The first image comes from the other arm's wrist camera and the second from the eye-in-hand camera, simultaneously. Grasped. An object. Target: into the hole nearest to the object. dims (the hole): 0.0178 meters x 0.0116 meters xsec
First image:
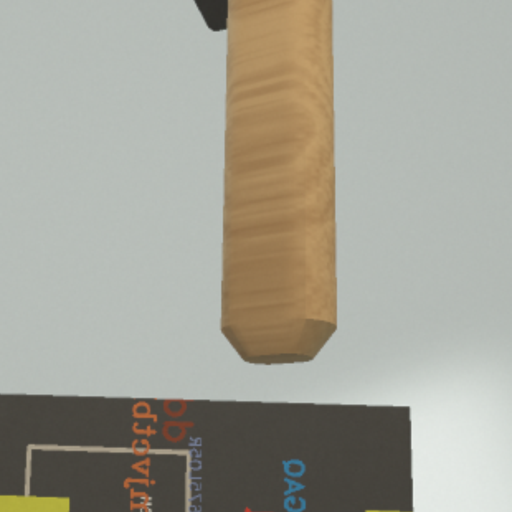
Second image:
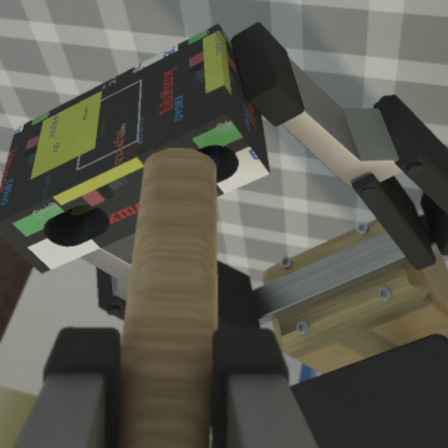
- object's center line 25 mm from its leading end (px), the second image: [176, 233]
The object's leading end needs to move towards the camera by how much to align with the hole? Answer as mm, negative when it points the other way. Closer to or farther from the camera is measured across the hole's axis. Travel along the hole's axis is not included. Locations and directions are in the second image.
-9
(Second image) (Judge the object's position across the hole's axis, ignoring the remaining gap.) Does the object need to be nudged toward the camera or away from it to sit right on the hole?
Away from it
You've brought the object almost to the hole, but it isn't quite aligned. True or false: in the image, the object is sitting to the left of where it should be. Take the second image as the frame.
True
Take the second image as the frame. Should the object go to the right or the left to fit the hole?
It should go to the right.
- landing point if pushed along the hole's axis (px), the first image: [277, 410]
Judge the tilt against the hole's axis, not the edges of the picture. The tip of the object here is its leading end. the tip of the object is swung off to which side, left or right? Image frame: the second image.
right
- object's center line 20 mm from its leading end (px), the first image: [278, 215]
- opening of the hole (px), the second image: [202, 169]
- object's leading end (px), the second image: [180, 159]
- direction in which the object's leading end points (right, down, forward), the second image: [0.04, -0.51, 0.86]
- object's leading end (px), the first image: [277, 359]
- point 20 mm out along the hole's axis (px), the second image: [205, 231]
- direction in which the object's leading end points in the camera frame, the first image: [-0.06, 0.95, -0.32]
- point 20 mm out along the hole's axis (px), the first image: [282, 243]
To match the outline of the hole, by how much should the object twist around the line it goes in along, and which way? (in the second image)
Anticlockwise, 32°.
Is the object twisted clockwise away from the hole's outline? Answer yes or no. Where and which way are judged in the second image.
Yes
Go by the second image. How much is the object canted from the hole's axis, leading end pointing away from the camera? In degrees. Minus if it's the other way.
6
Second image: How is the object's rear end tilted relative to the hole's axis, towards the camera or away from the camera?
towards
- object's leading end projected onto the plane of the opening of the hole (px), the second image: [180, 139]
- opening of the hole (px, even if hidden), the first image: [282, 406]
